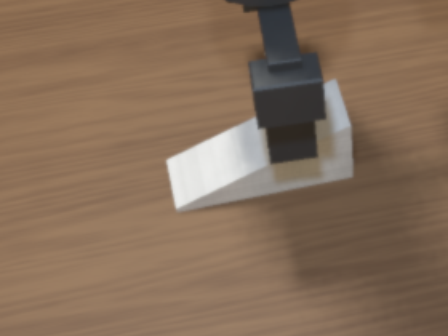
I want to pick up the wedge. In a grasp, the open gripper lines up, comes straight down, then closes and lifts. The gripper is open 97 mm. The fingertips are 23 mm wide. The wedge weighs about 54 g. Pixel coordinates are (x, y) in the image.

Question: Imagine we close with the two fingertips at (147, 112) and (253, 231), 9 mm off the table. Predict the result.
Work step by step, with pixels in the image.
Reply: Way in: clear.
The fingers overlap it by 8 mm from their tips.
They meet a corner or a slope.
That's too steep for friction to hold.
Answer: It slips out of the fingers as they lift.
